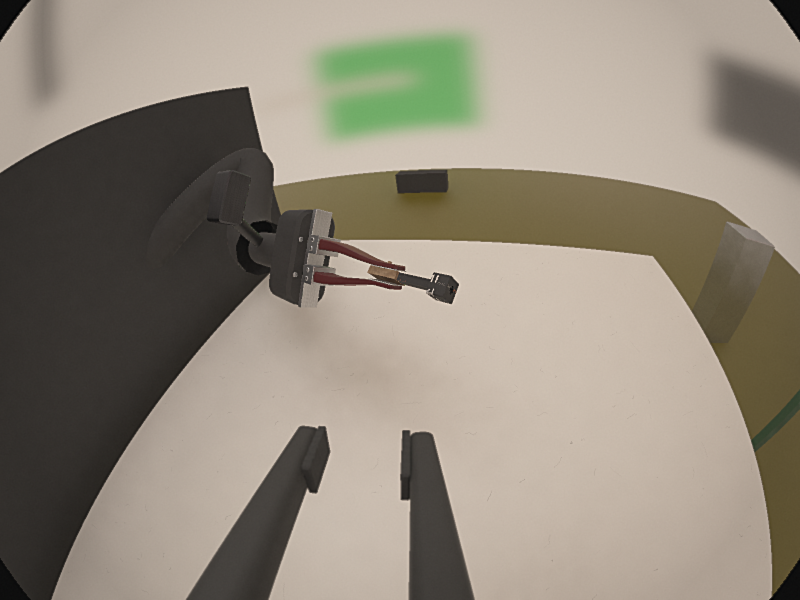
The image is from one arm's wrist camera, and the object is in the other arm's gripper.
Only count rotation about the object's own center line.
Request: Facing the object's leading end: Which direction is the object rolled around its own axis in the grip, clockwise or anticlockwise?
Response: clockwise
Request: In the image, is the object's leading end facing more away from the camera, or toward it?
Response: toward
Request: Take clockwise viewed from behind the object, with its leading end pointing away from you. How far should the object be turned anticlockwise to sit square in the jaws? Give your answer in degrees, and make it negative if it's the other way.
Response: -19.0
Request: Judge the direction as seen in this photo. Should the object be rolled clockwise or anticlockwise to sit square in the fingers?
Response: anticlockwise
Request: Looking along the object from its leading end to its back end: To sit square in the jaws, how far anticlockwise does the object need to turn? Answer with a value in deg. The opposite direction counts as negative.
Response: 19.0
